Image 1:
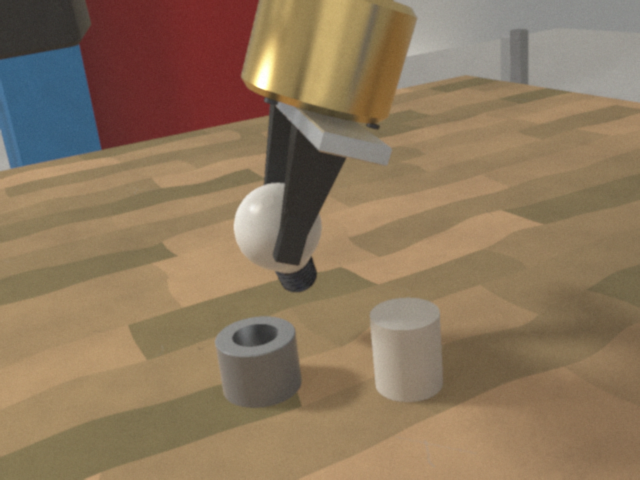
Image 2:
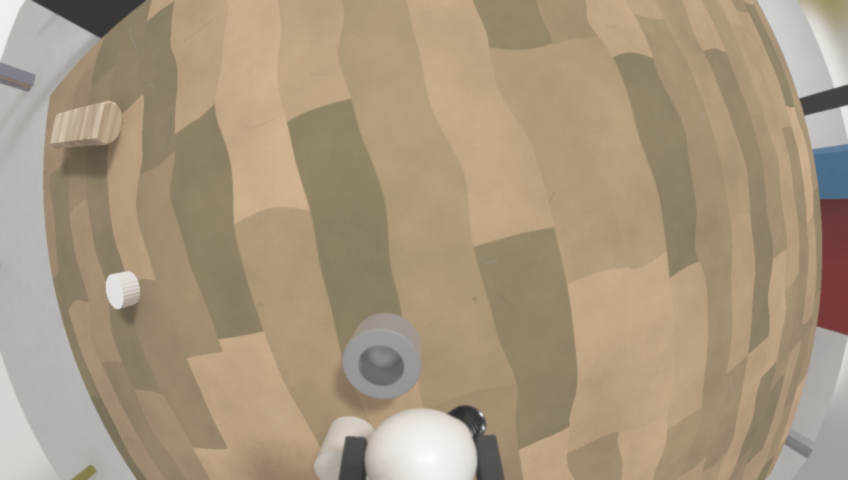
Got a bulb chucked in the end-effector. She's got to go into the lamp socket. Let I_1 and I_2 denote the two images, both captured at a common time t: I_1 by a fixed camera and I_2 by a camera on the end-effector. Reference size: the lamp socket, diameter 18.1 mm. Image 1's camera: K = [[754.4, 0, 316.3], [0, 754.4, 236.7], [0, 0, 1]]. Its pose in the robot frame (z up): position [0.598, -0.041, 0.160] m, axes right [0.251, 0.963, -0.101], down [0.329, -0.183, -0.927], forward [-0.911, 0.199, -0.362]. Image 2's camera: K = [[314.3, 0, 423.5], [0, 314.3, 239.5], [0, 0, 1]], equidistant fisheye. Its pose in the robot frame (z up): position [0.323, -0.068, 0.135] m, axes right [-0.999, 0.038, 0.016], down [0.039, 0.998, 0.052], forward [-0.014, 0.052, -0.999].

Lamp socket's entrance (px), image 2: x=381, y=366
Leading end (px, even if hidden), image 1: x=298, y=276
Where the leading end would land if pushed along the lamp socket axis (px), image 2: x=465, y=415
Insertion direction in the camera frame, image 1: [0.10, 0.93, 0.36]
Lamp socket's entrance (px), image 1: x=255, y=335
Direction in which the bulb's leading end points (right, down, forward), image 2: [0.50, 0.18, 0.85]
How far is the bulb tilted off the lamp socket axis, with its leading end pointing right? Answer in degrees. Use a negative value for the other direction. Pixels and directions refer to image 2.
30
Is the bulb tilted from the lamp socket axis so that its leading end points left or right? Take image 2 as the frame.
Right
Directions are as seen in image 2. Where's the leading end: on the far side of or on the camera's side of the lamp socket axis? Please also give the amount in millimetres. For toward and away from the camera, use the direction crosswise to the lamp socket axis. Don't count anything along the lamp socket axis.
26 mm to the far side
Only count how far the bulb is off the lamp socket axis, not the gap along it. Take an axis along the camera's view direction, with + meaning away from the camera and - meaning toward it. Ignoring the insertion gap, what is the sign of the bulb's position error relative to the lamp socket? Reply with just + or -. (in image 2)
+
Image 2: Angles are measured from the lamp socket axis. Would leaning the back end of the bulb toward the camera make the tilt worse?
Yes
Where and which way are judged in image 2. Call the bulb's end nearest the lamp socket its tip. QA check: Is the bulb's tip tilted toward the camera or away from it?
The tip is tilted 16° away from the camera.
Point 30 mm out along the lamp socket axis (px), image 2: x=370, y=407
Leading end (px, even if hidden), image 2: x=467, y=423
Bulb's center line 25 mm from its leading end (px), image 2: x=439, y=445
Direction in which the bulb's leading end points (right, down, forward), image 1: [0.20, 0.56, 0.81]
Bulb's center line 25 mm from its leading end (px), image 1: x=285, y=244
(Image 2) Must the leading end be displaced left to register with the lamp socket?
Yes
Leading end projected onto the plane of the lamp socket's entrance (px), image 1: x=300, y=288
